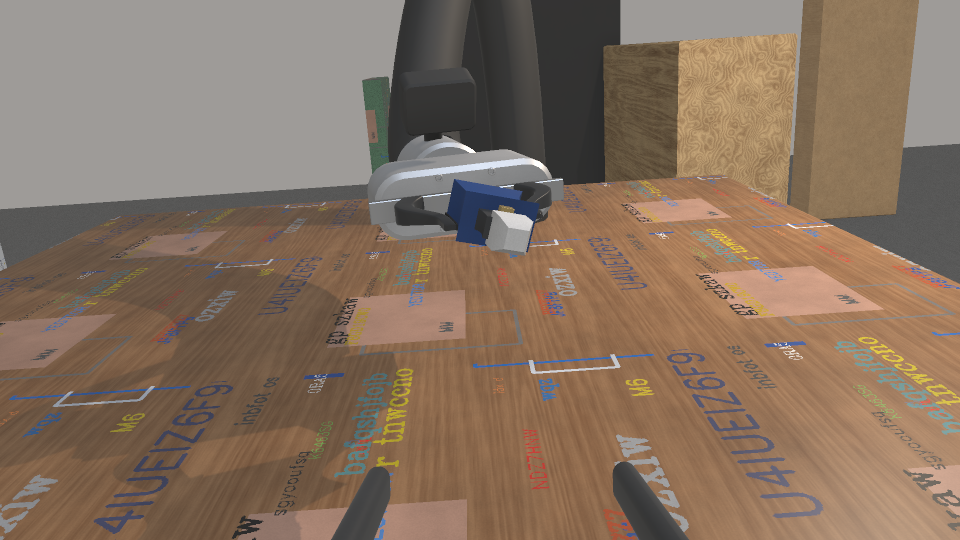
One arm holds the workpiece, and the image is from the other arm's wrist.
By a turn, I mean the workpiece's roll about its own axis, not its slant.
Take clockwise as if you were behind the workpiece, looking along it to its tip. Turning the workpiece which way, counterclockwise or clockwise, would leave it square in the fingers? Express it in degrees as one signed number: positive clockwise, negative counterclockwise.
17

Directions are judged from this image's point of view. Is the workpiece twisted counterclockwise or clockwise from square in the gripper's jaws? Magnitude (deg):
Clockwise, 17°
